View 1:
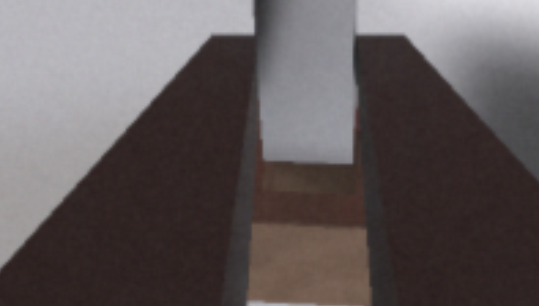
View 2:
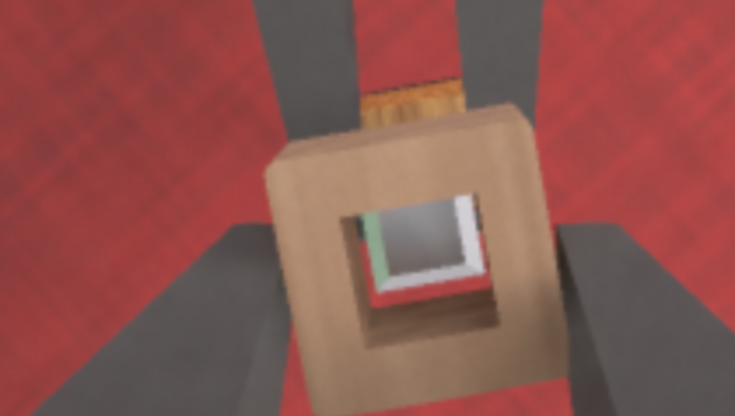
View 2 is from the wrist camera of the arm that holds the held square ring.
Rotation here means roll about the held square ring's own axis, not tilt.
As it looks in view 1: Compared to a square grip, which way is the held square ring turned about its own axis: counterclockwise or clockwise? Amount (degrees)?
10 degrees clockwise

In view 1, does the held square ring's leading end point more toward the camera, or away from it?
toward

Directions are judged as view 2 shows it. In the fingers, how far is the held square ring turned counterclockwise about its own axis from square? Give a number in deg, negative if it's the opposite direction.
10
